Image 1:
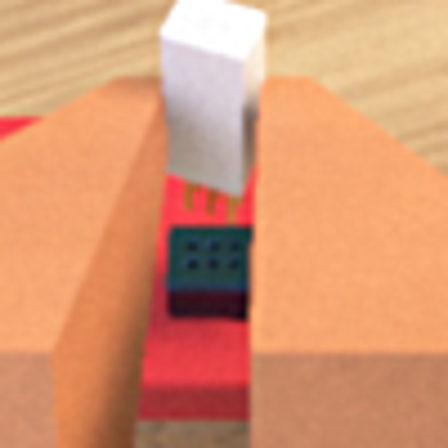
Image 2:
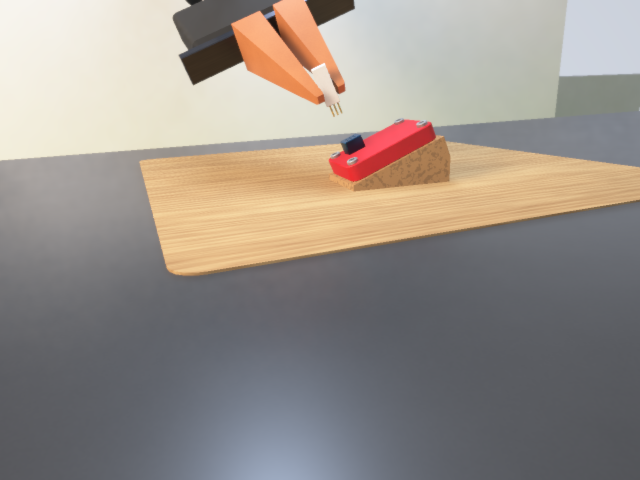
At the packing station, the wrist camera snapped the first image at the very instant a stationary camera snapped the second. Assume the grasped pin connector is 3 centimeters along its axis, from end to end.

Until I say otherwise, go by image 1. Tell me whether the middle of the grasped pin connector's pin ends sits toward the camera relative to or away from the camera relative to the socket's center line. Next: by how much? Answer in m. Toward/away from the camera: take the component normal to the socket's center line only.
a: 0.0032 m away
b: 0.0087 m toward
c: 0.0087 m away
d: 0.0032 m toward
d
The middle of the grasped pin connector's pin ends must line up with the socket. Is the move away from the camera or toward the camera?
away
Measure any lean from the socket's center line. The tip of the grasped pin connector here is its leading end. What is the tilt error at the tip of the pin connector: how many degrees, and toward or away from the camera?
2.2° toward the camera
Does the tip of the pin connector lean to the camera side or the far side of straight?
It leans to the camera side, by 2.2°.
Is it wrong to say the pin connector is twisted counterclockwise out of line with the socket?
Yes
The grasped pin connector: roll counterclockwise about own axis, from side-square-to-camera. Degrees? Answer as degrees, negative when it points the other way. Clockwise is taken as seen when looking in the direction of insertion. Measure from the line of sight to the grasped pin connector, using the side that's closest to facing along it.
-21.6
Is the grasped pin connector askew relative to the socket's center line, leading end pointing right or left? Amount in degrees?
left, 1.2 deg
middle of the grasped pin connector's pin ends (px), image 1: (214, 204)
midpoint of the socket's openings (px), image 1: (213, 254)
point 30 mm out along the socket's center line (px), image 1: (207, 105)
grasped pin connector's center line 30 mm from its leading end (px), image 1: (213, 23)
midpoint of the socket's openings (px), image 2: (350, 138)
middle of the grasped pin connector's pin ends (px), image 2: (338, 114)
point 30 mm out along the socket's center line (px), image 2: (331, 91)
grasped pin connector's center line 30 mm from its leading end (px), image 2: (318, 67)
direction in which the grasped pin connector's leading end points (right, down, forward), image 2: [0.40, 0.81, 0.42]
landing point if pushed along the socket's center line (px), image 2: (347, 138)
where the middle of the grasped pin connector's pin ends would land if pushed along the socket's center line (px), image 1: (216, 277)
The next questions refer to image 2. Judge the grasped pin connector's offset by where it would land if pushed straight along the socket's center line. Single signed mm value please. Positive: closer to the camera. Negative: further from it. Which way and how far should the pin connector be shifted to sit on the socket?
2.9
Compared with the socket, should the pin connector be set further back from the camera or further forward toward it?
Further forward
